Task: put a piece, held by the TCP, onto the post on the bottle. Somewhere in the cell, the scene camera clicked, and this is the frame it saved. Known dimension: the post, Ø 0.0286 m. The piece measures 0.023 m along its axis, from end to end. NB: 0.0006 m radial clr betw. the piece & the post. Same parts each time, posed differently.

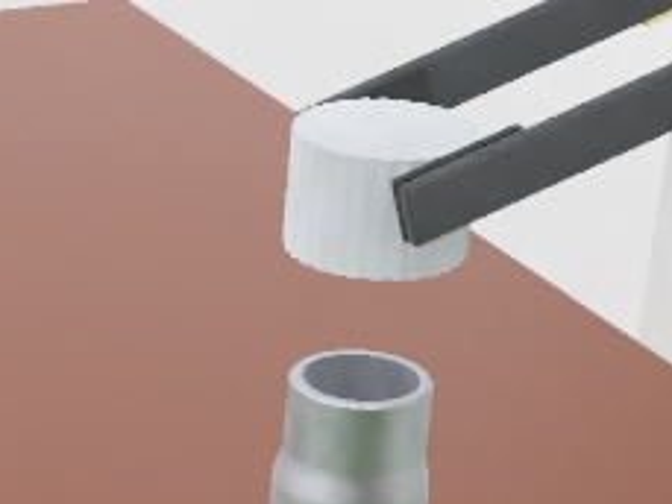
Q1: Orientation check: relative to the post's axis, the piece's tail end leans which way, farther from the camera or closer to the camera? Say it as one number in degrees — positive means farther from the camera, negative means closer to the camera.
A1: 0
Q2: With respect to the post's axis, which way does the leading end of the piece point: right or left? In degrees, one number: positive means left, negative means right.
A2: 0
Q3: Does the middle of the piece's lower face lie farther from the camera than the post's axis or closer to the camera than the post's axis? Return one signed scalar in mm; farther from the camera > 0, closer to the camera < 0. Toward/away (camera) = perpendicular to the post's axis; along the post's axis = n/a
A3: 0.0
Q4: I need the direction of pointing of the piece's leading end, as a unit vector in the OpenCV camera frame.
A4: [-0.01, 0.84, 0.55]

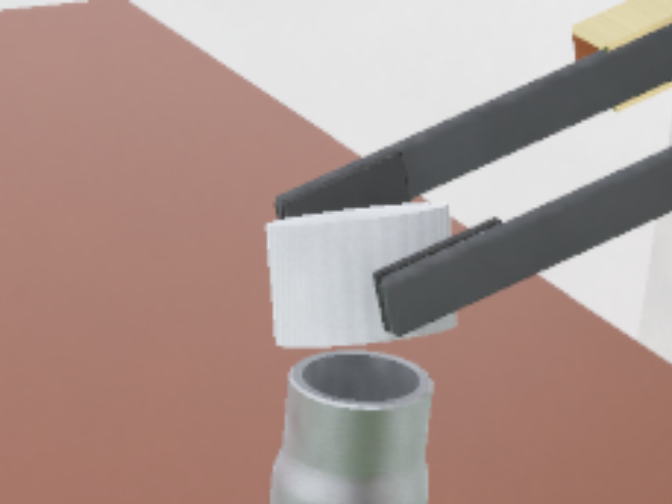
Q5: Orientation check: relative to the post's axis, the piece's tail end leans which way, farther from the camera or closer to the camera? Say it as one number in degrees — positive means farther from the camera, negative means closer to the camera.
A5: 16
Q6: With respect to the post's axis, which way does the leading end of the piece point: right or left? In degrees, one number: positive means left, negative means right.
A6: -10
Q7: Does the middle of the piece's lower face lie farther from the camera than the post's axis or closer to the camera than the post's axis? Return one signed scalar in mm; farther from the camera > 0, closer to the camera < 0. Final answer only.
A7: 2.2
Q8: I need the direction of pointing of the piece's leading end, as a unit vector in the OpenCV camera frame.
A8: [0.12, 0.96, 0.27]

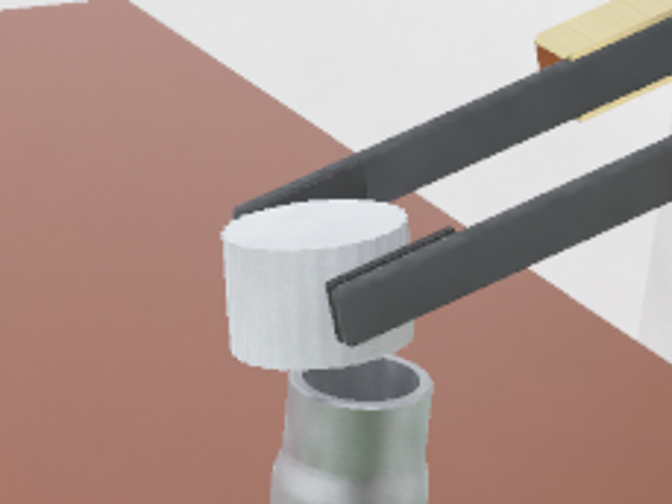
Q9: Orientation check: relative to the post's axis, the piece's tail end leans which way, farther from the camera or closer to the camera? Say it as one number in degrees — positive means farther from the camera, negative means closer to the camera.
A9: 5
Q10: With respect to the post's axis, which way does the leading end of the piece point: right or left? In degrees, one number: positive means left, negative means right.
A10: -9
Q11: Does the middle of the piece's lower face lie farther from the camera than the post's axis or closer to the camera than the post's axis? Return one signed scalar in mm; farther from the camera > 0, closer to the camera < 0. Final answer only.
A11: -5.3
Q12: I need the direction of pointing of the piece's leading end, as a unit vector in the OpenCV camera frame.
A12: [0.12, 0.88, 0.45]

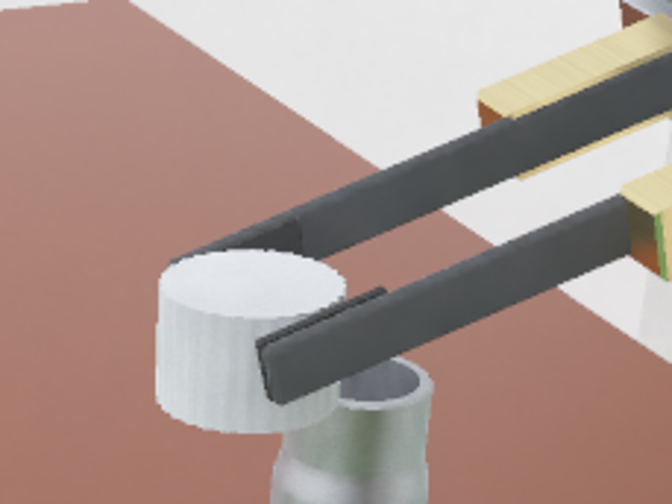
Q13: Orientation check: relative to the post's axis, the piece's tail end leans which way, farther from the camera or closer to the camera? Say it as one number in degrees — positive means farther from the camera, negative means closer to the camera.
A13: 0
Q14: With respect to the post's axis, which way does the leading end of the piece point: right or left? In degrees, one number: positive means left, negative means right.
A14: -2
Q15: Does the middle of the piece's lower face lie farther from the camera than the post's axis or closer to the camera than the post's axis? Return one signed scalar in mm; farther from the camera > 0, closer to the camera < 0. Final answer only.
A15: -15.0
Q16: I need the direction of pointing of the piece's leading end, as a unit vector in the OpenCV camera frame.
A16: [0.01, 0.84, 0.54]

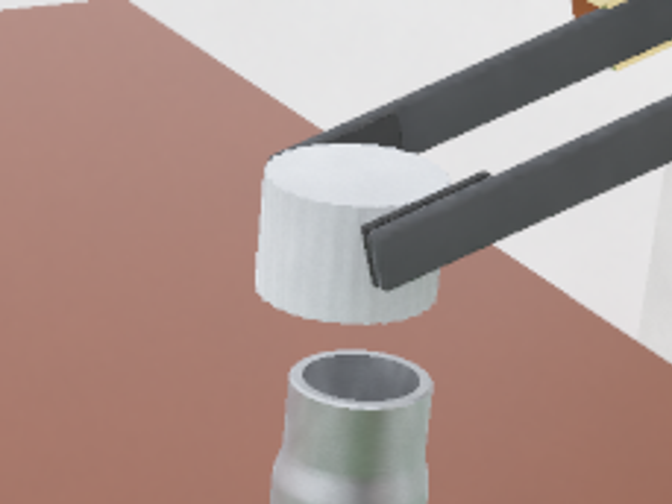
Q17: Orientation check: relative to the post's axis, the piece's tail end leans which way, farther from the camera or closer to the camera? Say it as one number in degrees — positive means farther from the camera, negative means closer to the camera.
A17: 0
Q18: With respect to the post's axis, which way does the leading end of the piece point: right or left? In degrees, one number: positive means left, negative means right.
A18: 0
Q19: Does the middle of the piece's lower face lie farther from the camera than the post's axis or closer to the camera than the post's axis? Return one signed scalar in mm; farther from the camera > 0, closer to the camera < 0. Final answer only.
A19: 2.2
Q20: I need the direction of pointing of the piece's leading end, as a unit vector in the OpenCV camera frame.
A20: [-0.01, 0.84, 0.55]

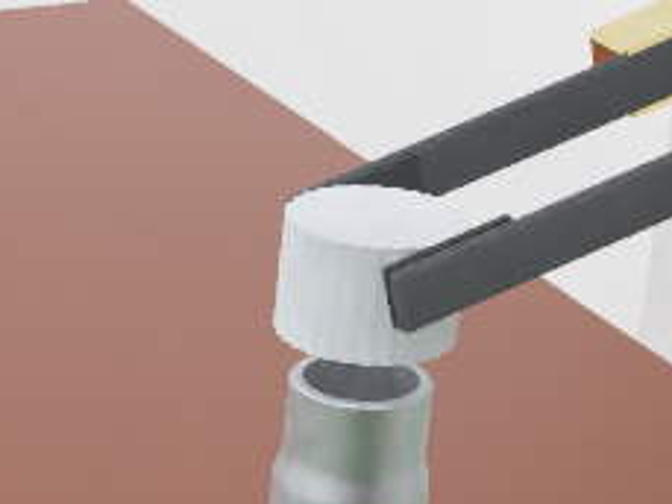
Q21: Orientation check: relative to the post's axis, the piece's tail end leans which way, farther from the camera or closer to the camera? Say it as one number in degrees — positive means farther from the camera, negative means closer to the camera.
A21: 1
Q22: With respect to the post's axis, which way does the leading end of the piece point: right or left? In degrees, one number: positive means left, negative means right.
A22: 1
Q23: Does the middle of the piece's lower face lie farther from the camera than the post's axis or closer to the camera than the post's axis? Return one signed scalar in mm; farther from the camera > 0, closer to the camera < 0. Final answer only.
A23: -2.3
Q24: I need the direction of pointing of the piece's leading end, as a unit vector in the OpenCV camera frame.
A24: [-0.03, 0.84, 0.54]

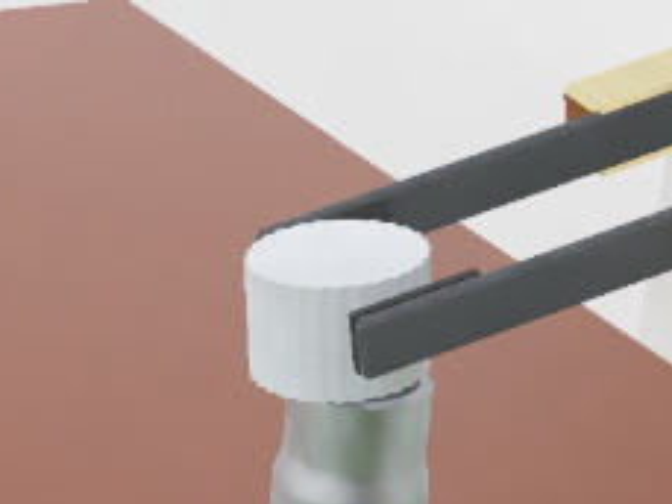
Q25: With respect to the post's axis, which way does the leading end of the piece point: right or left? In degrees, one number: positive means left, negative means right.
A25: -7
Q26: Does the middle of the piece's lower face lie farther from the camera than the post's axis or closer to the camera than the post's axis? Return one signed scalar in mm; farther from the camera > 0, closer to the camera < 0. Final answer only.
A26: -4.6
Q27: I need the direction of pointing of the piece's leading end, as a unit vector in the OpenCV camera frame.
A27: [0.10, 0.84, 0.54]

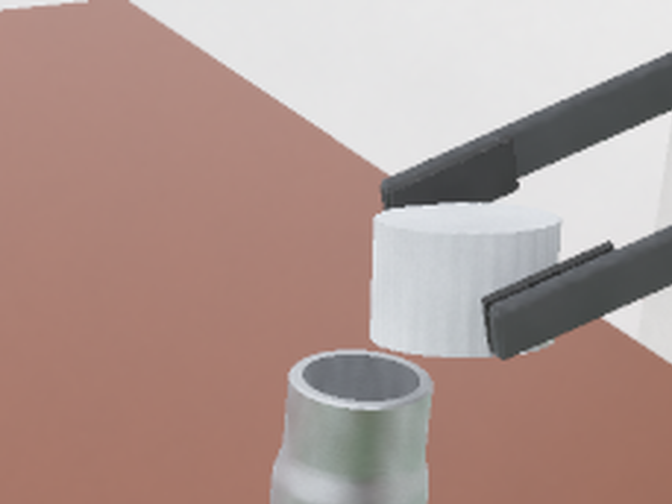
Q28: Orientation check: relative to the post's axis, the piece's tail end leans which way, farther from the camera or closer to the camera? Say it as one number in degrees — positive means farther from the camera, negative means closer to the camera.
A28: 10
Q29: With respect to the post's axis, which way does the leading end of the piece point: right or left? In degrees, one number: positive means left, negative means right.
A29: -4
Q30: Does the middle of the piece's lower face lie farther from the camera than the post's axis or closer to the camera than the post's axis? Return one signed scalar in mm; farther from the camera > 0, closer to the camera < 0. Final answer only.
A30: -1.1
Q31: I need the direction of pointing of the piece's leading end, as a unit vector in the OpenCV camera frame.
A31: [0.02, 0.93, 0.38]
